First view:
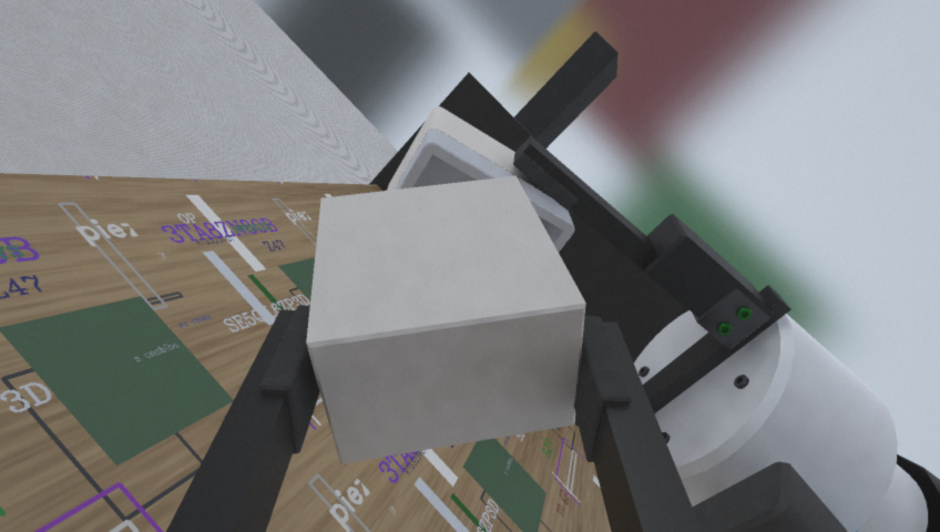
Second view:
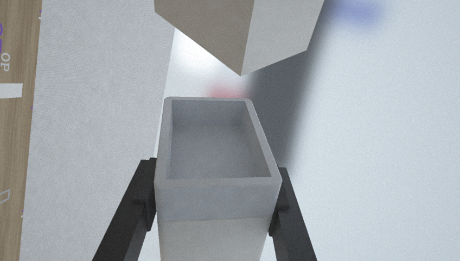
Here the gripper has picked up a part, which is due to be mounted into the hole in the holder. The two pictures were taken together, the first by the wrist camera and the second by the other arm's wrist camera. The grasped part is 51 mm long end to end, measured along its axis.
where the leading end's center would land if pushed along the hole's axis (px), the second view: [221, 107]
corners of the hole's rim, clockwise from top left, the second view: [171, 99], [244, 101], [271, 176], [165, 179]
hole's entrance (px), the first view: [473, 234]
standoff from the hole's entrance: 30 mm
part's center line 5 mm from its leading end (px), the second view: [230, 17]
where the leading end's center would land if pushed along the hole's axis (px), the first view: [432, 195]
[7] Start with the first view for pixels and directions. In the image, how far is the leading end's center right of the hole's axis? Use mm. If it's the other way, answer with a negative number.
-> -13
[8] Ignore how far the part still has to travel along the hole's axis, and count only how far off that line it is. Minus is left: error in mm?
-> -13 mm
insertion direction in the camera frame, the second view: [-0.10, 0.81, 0.57]
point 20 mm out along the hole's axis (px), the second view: [217, 80]
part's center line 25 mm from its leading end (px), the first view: [438, 301]
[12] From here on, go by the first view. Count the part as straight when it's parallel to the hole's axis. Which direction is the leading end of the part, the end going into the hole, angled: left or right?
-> left
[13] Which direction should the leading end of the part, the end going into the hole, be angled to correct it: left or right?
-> right
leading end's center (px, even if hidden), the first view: [426, 240]
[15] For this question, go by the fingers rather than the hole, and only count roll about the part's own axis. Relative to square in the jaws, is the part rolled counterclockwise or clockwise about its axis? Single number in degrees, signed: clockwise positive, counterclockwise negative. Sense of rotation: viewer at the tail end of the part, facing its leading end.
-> -6
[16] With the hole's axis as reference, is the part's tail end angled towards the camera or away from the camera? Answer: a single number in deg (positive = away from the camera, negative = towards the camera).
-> 4
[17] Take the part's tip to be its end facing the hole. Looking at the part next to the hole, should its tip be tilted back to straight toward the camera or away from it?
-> Its tip should be tilted back away from the camera.
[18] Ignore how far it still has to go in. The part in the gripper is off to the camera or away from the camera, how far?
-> To the camera, 12 mm.
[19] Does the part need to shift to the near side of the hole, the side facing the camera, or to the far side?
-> far
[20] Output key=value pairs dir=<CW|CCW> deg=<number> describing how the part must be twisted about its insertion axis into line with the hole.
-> dir=CW deg=35
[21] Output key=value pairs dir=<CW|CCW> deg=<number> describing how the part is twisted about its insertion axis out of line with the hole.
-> dir=CCW deg=35
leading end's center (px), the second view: [228, 32]
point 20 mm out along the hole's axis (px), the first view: [473, 265]
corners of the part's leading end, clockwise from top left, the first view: [324, 199], [513, 177], [513, 276], [345, 299]
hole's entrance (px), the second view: [213, 132]
